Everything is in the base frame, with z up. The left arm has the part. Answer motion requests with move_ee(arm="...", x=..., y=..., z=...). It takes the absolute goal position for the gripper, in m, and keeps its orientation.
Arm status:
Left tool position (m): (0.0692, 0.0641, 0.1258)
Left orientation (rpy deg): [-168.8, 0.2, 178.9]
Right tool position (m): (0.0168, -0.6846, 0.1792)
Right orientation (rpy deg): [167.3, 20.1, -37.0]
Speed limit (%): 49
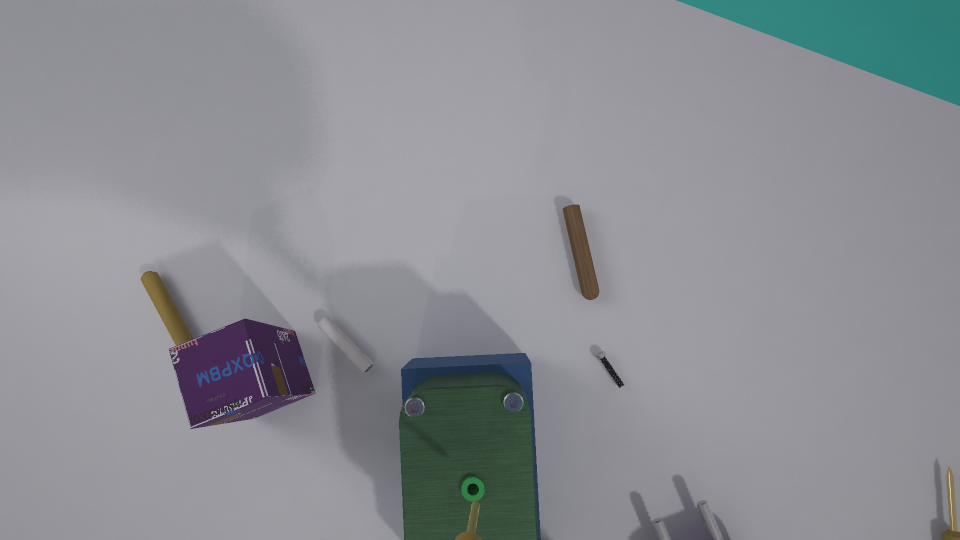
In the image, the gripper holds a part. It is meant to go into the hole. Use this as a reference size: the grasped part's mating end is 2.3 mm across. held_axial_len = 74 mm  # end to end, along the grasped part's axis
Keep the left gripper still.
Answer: move_ee(arm="left", x=0.0692, y=0.0641, z=0.1258)
